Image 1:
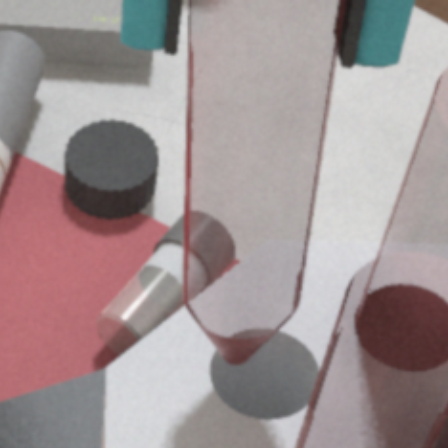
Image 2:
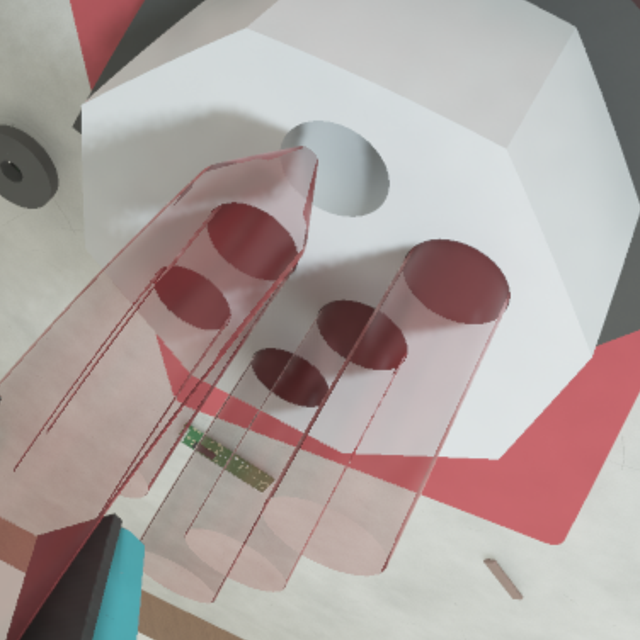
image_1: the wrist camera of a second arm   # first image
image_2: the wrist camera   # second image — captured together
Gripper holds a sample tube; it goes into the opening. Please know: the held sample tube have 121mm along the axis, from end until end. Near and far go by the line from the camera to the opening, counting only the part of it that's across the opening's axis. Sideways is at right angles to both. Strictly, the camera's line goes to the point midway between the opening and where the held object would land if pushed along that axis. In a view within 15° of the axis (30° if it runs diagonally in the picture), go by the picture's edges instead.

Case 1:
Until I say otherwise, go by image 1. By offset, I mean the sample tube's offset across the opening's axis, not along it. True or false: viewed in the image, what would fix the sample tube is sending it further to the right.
True

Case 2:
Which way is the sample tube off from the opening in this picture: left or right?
left

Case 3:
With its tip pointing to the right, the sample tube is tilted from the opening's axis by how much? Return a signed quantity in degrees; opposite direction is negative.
4

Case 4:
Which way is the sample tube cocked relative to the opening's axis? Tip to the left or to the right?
Right

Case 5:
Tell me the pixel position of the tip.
(236, 354)

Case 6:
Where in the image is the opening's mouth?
(264, 373)

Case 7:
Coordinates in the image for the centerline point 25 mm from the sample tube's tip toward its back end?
(242, 279)

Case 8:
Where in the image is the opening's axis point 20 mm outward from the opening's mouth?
(279, 317)

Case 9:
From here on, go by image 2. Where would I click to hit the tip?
(304, 159)

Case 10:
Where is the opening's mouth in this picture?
(333, 170)

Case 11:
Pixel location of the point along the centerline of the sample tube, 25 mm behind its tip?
(237, 229)

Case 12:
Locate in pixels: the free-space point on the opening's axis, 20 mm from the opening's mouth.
(288, 229)

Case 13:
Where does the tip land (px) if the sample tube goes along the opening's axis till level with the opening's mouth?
(318, 142)

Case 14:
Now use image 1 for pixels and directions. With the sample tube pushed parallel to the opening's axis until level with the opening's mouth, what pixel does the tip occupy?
(232, 370)

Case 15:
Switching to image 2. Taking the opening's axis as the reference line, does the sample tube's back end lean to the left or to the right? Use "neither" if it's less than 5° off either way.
neither

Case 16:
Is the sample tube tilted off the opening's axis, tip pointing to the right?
Yes

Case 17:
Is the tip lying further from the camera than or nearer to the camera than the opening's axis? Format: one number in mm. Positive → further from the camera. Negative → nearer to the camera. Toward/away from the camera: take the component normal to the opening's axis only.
-3.9
